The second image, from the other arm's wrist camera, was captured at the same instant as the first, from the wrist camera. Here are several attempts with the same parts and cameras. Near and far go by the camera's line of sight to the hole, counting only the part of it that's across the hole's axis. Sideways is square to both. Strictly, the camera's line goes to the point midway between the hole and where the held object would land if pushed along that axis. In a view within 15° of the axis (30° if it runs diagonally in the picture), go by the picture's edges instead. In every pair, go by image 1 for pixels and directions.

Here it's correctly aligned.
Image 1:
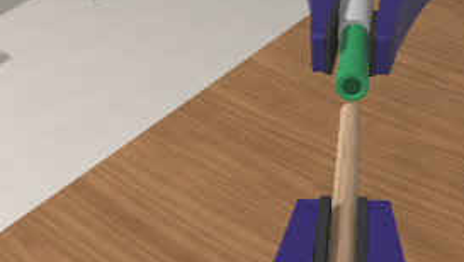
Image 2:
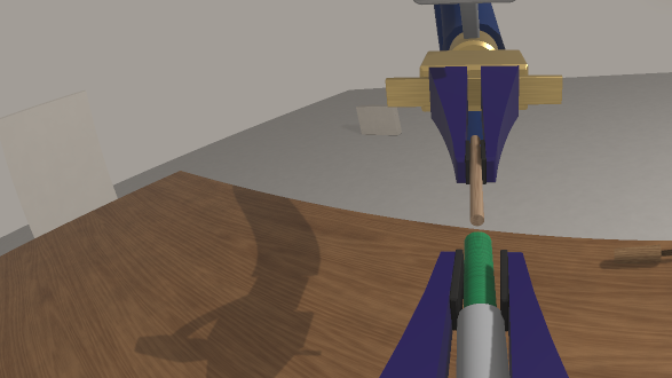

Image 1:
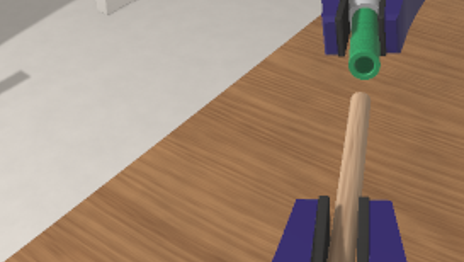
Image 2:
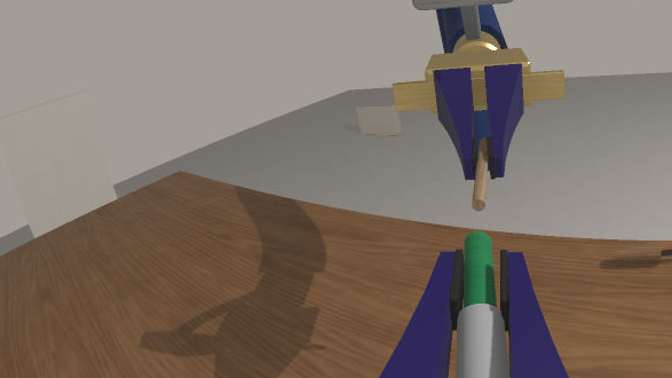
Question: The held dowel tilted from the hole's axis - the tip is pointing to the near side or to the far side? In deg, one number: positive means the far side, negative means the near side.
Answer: -5.3
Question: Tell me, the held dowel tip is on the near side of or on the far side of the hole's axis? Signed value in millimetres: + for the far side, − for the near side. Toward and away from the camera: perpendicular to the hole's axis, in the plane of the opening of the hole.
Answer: -1.0
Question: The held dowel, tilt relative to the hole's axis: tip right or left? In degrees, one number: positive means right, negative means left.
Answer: 2.9
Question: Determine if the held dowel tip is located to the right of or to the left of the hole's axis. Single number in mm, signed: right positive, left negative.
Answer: -0.7
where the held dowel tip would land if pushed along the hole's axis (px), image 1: (361, 62)

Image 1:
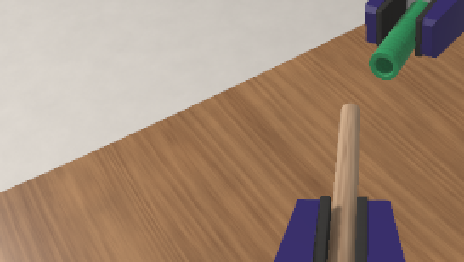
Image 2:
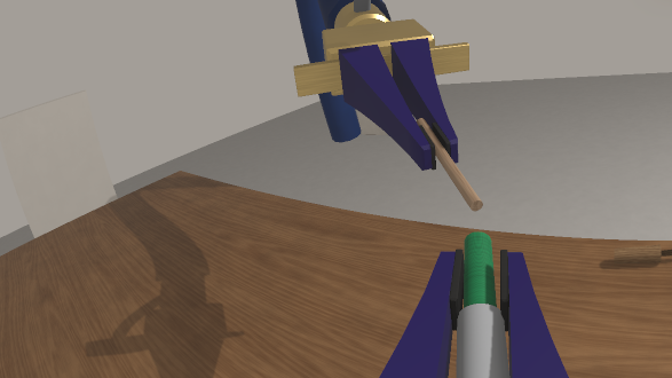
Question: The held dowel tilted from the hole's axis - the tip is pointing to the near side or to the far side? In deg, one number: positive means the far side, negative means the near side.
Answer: 18.0
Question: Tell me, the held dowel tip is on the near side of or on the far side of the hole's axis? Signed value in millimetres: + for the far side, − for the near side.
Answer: -0.1
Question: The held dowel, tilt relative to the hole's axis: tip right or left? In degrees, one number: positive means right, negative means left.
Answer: -16.3
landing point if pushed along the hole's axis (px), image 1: (383, 66)
